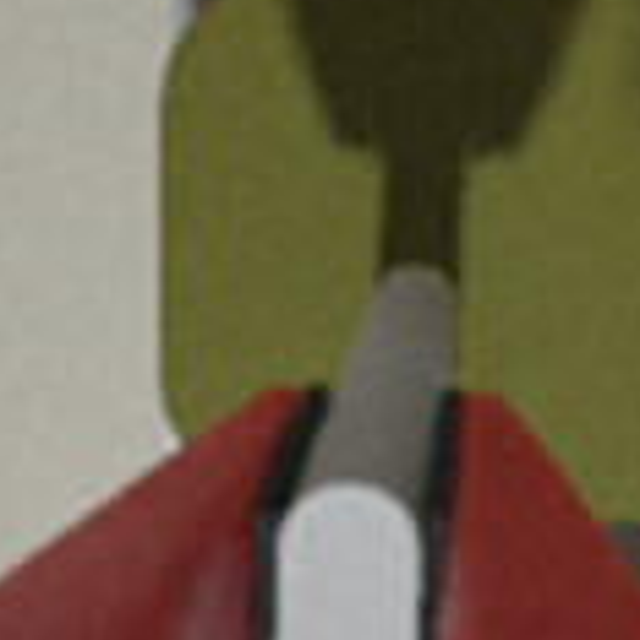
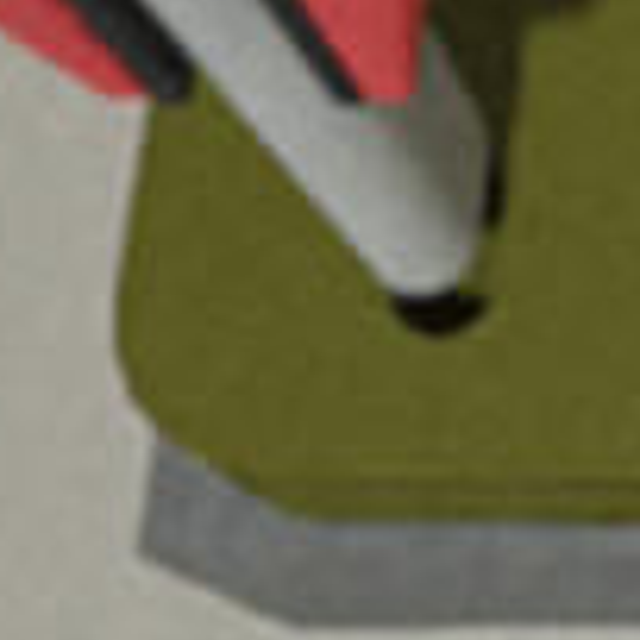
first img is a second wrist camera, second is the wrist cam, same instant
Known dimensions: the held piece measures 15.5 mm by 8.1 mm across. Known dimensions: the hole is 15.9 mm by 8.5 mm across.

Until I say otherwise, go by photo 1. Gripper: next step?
Shift the held piece 0.10 cm down in the image. Then slide it straight in.
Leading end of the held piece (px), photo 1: (412, 349)
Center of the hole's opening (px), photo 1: (414, 341)
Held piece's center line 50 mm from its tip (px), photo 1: (369, 521)
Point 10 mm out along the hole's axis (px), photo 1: (408, 365)
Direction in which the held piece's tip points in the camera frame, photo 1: [-0.04, -0.16, 0.99]
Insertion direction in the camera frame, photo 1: [-0.04, -0.16, 0.99]
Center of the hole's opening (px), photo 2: (447, 240)
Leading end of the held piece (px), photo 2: (428, 193)
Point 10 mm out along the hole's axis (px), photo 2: (416, 196)
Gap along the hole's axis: 0.77 cm
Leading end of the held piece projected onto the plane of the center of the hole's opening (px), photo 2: (451, 227)
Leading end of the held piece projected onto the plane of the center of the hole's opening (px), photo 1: (416, 331)
